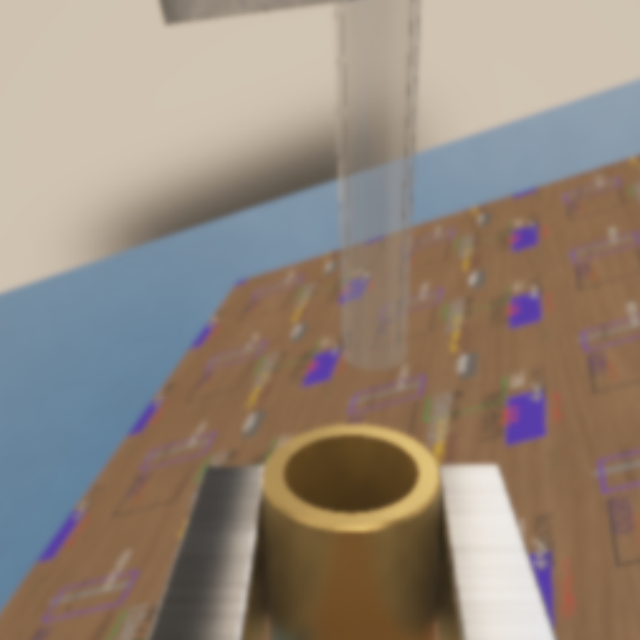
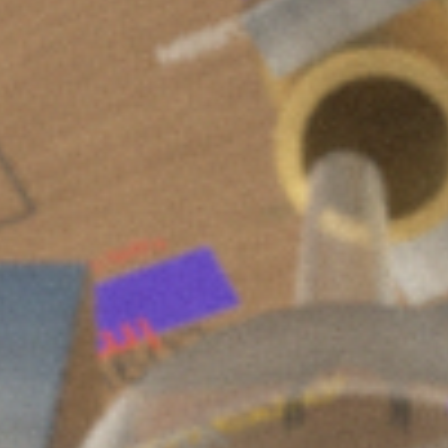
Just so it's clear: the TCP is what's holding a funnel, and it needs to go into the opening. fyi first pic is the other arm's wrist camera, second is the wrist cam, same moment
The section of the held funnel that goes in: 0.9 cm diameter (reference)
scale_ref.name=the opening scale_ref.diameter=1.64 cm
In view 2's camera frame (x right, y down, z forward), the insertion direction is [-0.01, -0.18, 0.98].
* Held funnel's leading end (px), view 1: (374, 354)
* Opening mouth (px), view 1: (351, 471)
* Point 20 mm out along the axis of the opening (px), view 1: (351, 321)
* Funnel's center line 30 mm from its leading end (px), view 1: (376, 101)
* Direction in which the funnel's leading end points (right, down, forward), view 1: [0.00, 0.92, 0.40]
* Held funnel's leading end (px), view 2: (344, 187)
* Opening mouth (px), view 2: (377, 149)
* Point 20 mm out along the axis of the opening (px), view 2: (382, 220)
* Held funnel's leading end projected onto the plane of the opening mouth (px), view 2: (344, 139)
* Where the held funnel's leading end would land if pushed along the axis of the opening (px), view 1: (373, 459)

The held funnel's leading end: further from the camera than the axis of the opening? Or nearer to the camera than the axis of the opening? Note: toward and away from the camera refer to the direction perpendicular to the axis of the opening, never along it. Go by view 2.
Nearer

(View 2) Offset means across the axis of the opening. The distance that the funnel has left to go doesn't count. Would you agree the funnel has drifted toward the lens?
Yes

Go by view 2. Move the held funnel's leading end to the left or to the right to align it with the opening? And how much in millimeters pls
Right, 3 mm

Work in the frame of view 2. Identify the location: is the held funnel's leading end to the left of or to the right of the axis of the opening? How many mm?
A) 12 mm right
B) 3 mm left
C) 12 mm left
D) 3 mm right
B

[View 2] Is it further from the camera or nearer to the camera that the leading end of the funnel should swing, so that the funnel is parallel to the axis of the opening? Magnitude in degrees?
0°

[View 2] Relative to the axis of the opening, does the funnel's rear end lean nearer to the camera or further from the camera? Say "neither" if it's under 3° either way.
neither

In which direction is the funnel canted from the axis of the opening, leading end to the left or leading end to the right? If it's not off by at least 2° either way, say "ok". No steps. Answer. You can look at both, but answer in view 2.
ok

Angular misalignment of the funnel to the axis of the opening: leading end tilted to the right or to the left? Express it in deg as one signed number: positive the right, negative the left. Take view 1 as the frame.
0
